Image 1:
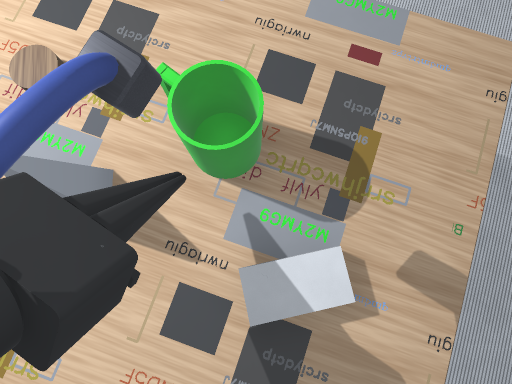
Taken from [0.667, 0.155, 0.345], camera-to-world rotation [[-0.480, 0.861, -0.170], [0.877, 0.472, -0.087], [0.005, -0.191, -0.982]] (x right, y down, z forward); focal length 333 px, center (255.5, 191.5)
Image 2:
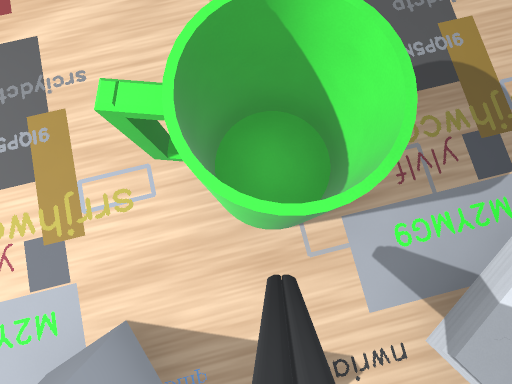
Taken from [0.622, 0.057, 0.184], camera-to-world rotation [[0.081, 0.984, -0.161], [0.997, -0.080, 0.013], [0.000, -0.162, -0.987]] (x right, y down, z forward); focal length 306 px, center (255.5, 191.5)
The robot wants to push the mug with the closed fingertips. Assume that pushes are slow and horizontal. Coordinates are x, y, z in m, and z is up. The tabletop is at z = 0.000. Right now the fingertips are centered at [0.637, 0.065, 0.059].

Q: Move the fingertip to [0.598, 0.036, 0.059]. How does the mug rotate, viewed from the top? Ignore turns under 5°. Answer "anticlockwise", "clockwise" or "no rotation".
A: clockwise

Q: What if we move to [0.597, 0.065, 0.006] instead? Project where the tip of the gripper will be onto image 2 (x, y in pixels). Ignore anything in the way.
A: [267, 197]

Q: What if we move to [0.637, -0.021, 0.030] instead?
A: [99, 285]

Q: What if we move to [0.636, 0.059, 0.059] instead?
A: [263, 277]

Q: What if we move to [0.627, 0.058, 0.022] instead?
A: [259, 251]
